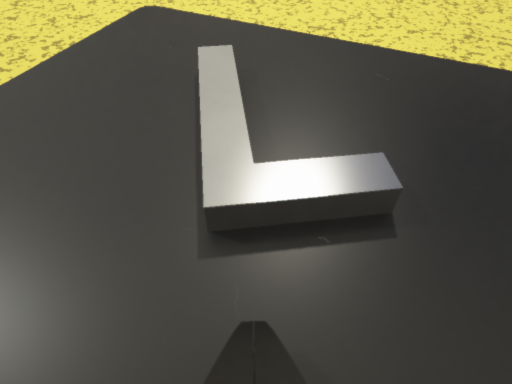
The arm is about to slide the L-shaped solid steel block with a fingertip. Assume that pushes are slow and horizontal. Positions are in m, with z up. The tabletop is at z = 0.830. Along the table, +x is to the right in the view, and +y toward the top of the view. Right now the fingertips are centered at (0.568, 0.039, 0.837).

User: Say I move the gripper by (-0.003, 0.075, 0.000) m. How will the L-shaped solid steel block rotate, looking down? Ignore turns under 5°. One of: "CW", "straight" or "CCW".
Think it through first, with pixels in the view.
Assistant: The push goes from (253, 339) to (247, 183).
In the view, it goes mostly up.
The center of mass is at (248, 135).
The push's line passes through the center of mass.
Pushing up, through the center of mass, slides it with almost no turn.
Answer: straight
